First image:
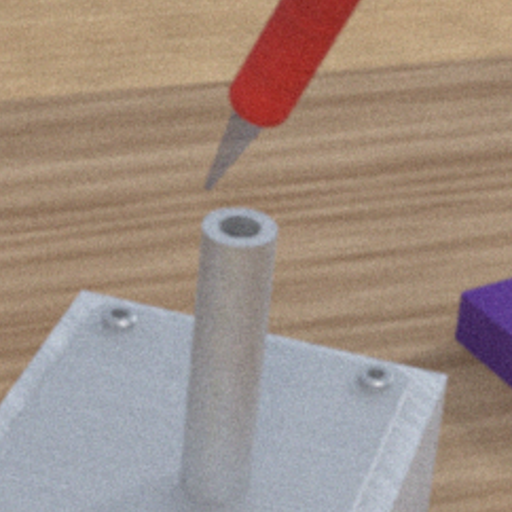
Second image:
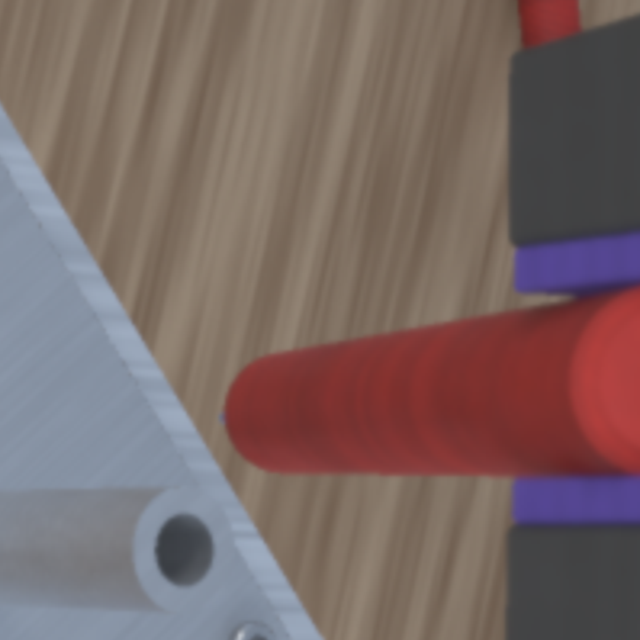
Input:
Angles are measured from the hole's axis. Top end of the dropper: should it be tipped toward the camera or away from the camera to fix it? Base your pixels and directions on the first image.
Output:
away
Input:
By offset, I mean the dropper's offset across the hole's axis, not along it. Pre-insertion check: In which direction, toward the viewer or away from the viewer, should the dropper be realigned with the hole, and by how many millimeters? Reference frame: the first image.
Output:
Away from the viewer, 11 mm
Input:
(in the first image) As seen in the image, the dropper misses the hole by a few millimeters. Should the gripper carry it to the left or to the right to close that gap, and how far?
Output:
To the right, 5 mm
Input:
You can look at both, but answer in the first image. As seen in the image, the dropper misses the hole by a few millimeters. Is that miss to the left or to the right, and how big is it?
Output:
To the left, 5 mm
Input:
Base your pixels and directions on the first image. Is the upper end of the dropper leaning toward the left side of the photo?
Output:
No
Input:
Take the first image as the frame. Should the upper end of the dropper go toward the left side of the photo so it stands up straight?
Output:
Yes
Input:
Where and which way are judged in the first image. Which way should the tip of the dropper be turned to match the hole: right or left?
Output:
Right
